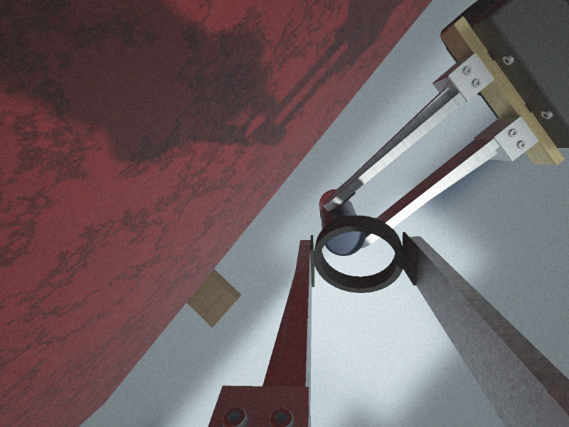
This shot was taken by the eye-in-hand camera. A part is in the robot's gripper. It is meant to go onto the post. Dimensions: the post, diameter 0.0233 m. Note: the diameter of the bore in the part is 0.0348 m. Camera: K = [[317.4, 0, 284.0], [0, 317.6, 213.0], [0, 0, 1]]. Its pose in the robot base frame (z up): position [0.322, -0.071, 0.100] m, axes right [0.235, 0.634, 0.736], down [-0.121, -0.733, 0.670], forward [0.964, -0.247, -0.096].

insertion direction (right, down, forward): [0.09, -0.25, 0.96]

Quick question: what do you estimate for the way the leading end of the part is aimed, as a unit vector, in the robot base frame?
[0.90, 0.32, -0.30]

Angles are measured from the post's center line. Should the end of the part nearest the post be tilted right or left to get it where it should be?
left

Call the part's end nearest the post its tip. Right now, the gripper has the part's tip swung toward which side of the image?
Right

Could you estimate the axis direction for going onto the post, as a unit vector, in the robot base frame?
[0.98, 0.00, -0.19]

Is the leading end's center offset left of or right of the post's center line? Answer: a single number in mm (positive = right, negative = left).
4

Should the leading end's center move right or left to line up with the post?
left
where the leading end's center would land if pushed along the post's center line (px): [353, 238]
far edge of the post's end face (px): [349, 253]
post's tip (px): [344, 237]
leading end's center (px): [357, 250]

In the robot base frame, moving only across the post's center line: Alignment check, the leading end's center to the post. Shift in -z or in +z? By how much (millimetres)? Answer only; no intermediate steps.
-z, 4 mm

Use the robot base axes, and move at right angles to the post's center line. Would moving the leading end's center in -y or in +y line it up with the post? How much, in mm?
-y, 3 mm

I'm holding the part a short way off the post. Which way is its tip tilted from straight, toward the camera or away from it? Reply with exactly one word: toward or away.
toward

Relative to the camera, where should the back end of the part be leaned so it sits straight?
Toward the camera
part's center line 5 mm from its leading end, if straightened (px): [358, 253]

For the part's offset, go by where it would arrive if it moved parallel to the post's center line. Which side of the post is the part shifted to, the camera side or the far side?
The far side, 2 mm.

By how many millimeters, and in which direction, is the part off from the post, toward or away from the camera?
2 mm away from the camera

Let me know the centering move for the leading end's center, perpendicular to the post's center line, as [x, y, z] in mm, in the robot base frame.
[-0.7, -3.0, -3.7]
